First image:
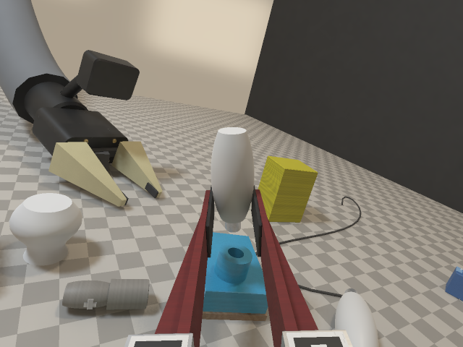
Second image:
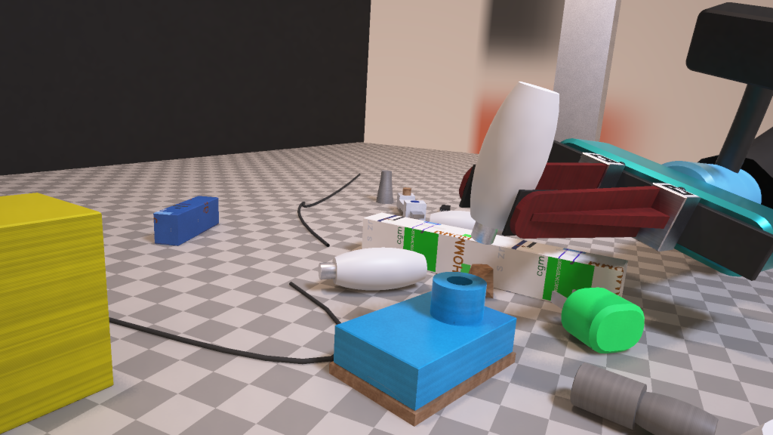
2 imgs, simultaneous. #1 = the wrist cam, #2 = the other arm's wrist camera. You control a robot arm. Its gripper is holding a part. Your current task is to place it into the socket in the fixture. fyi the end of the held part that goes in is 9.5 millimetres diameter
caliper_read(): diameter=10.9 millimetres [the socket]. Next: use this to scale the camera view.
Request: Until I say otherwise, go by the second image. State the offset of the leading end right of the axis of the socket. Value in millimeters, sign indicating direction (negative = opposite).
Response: 7.2
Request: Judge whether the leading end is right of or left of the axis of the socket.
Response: right
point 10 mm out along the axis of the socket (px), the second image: [461, 257]
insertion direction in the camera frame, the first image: [-0.24, 0.92, 0.31]
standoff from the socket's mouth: 19.3 mm
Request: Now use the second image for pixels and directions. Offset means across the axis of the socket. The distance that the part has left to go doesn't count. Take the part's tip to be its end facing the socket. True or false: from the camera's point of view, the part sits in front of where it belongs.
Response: True
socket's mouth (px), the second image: [459, 280]
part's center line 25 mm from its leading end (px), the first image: [232, 192]
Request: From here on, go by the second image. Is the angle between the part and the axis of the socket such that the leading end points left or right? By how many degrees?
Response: 13 deg left
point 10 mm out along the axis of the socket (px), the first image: [239, 239]
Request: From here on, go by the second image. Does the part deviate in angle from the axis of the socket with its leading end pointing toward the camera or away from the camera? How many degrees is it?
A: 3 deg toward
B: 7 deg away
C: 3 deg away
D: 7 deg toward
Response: B
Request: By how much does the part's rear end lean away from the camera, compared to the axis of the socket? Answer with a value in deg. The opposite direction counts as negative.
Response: -7
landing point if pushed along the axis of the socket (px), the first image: [226, 254]
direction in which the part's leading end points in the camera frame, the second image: [-0.26, 0.89, 0.37]
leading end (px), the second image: [481, 239]
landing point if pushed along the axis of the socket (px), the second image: [476, 284]
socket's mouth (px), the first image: [235, 252]
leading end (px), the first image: [233, 228]
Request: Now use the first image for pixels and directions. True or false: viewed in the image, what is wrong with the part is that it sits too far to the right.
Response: False
